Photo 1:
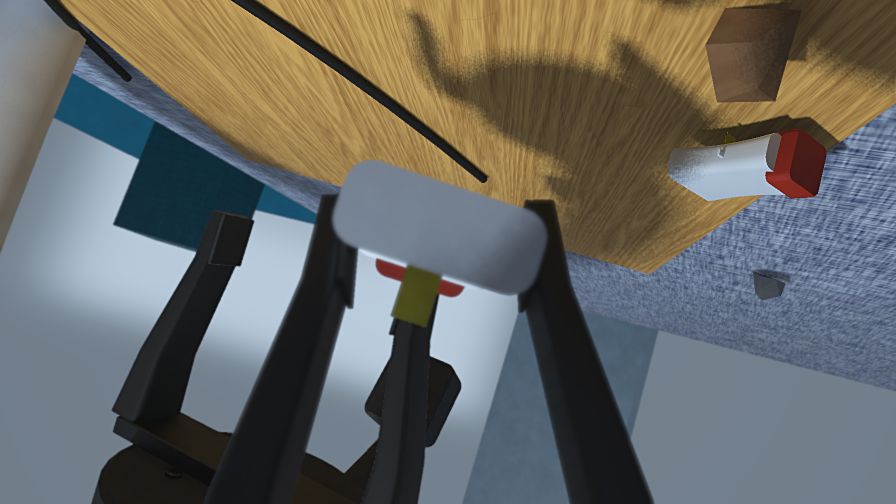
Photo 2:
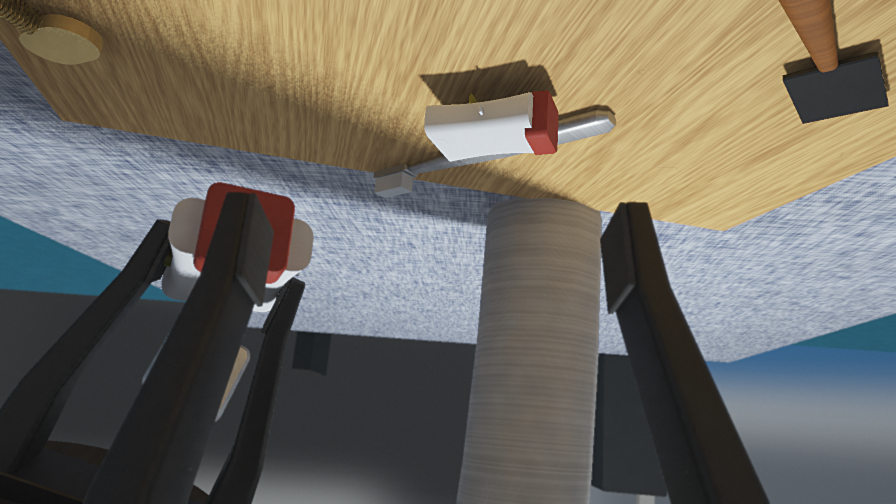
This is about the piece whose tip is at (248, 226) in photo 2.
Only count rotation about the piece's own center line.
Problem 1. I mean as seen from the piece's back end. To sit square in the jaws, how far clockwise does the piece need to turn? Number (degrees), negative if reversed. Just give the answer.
-16.6
